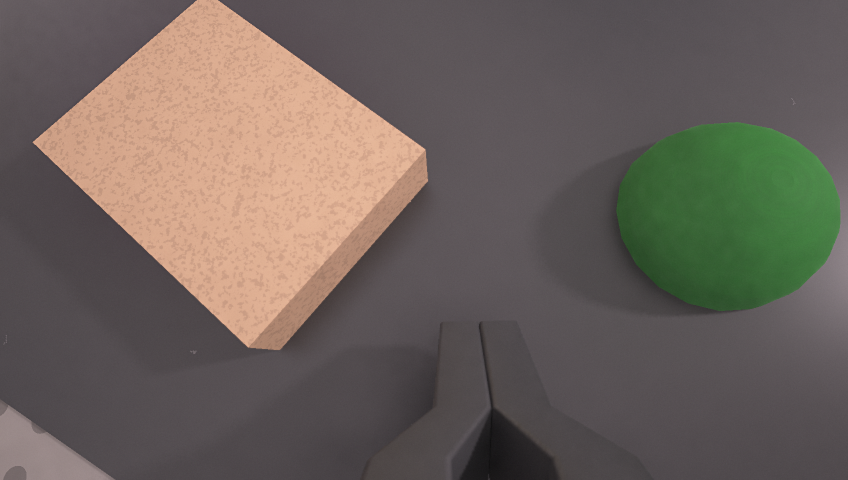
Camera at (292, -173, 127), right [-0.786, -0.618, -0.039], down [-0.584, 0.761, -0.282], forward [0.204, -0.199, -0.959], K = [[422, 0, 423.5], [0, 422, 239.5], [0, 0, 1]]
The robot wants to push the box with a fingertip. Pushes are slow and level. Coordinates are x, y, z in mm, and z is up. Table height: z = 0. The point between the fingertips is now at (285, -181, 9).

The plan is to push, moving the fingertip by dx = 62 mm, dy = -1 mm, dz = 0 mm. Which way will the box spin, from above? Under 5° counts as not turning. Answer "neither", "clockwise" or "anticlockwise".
neither

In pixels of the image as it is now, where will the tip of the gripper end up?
(310, 221)

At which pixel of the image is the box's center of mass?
(241, 162)

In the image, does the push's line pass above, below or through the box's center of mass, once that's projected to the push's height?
Through it
